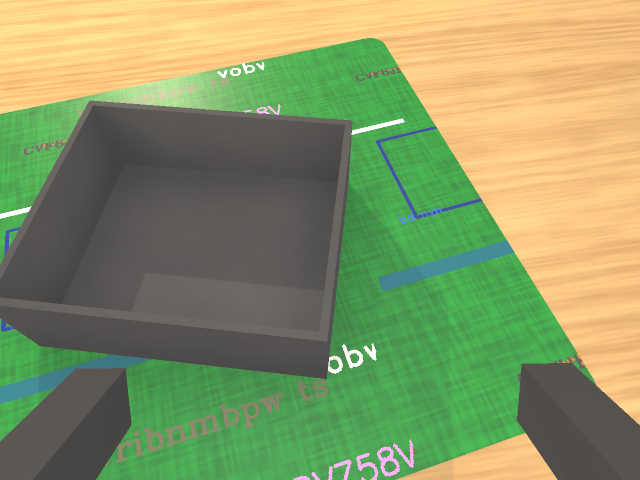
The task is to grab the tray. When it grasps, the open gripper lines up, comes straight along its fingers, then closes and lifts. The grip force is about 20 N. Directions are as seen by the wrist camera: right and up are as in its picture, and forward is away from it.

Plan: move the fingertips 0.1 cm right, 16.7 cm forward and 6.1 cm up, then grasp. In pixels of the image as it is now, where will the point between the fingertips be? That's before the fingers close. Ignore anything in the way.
(322, 210)

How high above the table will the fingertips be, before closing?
1.2 cm

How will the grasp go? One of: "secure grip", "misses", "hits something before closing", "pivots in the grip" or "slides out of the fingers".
secure grip

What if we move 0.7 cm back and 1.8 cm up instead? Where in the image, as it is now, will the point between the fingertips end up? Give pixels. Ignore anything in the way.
(323, 332)

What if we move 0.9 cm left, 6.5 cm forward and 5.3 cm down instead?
(300, 469)

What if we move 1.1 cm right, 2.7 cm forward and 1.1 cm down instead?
(356, 399)

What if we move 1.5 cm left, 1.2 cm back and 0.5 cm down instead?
(264, 426)

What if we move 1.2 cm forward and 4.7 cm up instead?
(323, 223)

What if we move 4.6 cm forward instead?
(322, 353)

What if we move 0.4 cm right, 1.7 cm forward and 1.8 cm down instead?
(337, 434)

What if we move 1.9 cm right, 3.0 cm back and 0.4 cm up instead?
(414, 417)
